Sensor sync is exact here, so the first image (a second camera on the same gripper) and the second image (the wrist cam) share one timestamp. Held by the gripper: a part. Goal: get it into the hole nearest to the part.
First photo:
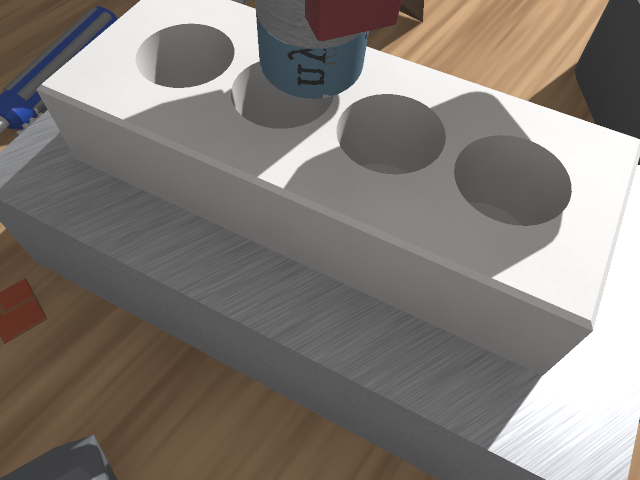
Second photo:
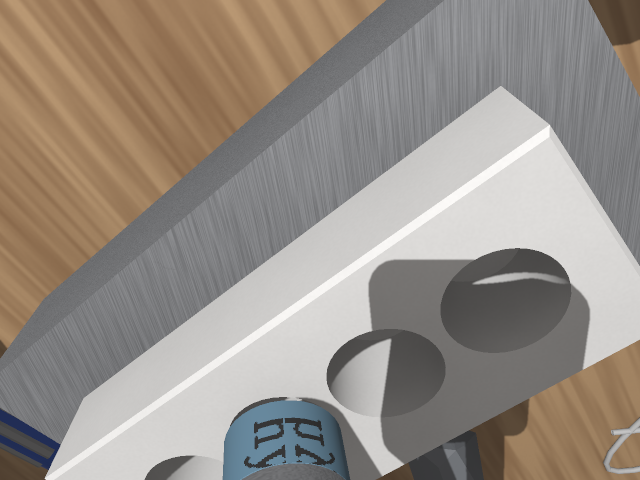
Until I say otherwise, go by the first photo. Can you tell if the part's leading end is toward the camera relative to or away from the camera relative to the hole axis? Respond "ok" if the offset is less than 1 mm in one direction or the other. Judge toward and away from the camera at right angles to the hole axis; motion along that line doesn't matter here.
Away
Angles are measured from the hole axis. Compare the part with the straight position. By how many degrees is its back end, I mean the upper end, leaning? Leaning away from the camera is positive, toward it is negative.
-6°
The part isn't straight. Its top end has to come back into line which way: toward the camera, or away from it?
away
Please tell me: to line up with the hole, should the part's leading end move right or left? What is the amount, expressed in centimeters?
Left, 0.77 cm
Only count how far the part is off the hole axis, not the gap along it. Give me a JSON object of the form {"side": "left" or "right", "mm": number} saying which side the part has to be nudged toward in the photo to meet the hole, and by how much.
{"side": "left", "mm": 7.7}
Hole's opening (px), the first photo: (282, 91)
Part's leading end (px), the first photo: (311, 59)
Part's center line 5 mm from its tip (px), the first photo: (312, 44)
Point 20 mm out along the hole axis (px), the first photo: (278, 23)
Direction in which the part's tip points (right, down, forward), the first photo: [-0.05, 0.45, 0.89]
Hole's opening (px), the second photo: (284, 436)
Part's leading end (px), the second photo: (283, 441)
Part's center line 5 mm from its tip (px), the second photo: (284, 460)
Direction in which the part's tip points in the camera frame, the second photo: [-0.12, -0.50, 0.86]
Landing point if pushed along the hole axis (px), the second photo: (284, 413)
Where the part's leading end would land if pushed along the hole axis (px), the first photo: (311, 84)
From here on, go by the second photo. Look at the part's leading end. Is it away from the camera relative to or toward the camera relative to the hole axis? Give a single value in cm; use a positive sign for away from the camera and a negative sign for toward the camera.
-0.80
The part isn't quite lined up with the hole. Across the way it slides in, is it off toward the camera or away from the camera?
toward
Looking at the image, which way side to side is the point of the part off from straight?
Left
